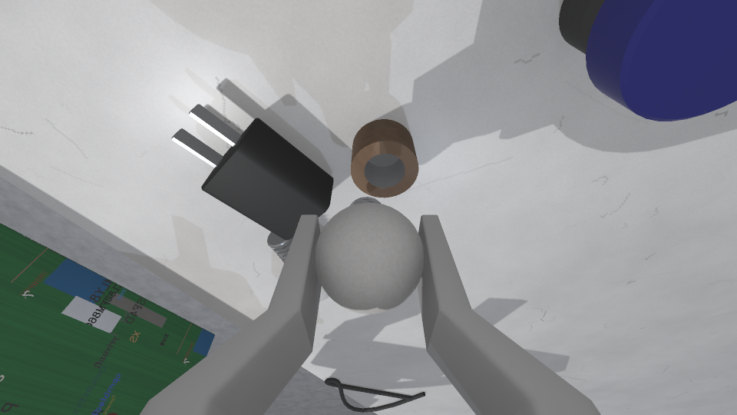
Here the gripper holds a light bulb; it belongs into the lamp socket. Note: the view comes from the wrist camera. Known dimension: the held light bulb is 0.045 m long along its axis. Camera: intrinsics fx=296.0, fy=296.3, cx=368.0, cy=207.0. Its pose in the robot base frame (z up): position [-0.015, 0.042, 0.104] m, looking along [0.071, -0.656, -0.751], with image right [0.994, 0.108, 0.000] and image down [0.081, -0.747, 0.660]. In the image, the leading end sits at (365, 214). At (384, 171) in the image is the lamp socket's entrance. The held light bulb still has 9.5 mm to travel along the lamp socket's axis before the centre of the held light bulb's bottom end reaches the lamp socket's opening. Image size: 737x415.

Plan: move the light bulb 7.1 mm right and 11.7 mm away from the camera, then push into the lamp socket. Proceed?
Not yet. That move goes the wrong way. Swing the light bulb's rear end 3 degrees left and 22 degrees away from the camera, pivoting on its leading end. Move the light bulb 7.1 mm right and 11.7 mm towards the camera. Then slide it straight in.
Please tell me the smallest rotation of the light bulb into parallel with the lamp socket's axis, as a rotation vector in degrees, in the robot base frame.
[22, 0, 0]
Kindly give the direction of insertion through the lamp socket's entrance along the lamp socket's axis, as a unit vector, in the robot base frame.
[0.00, 0.00, -1.00]
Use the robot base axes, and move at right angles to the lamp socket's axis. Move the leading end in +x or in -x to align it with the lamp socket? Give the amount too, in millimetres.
+x, 5.3 mm
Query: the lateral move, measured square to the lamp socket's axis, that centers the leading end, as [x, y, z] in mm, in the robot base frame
[5.3, 12.6, 0.0]
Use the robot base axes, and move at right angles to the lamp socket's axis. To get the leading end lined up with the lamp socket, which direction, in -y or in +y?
+y
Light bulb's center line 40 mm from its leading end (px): (370, 276)
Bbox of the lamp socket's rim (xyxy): [364, 153, 405, 187]
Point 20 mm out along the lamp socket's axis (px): (387, 208)
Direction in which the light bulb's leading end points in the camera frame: [-0.04, -0.33, 0.94]
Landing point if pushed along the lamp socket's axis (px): (366, 197)
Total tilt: 22 degrees
